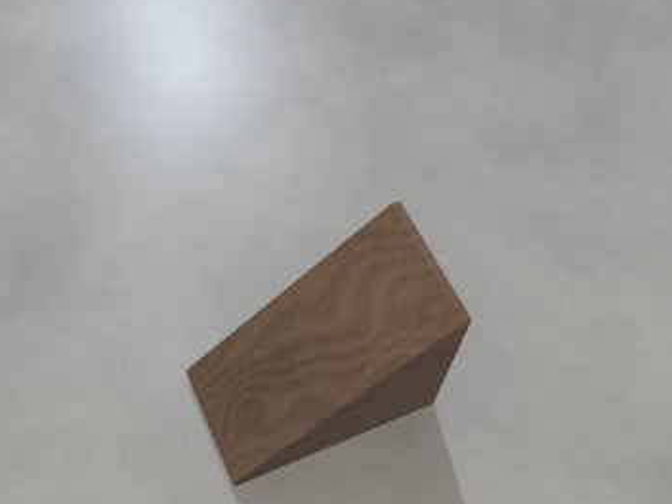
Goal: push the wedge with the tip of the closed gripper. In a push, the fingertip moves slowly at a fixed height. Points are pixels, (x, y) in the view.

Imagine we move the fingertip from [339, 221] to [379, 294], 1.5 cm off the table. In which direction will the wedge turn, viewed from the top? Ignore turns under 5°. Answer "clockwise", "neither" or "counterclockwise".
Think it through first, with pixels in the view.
In the view, it goes mostly down.
The center of mass is at [342, 351].
The push's line passes right of the center of mass.
Pushing down, right of the center of mass, turns it clockwise.
Answer: clockwise
